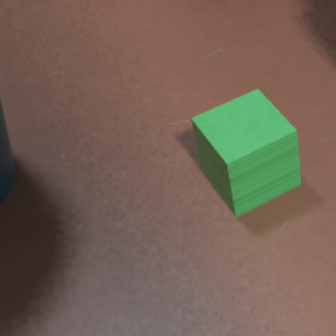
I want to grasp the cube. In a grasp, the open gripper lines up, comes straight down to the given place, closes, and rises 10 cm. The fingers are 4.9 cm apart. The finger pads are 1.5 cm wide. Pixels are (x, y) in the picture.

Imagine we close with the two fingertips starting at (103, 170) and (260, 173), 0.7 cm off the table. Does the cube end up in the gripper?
No
